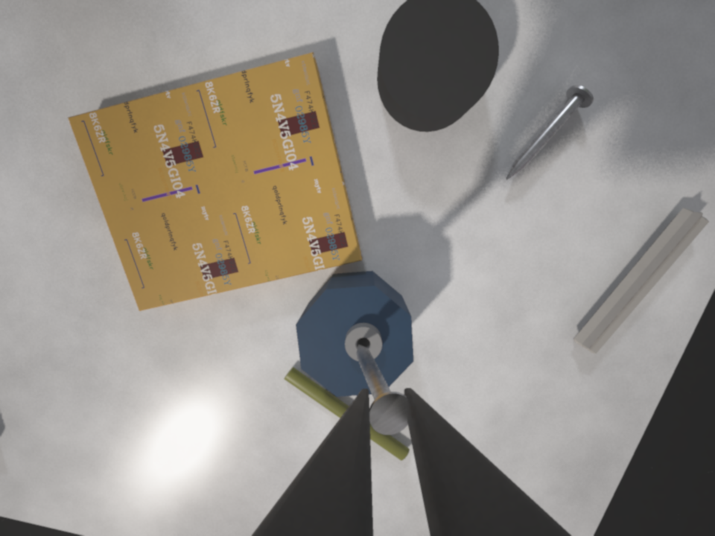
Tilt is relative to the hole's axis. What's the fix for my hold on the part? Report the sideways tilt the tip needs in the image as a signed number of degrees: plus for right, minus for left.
11°

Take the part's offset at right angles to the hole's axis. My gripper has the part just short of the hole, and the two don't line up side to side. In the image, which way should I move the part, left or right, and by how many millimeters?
Right, 1.7 mm

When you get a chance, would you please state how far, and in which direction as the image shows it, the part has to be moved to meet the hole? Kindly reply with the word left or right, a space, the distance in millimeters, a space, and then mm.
right 1.7 mm
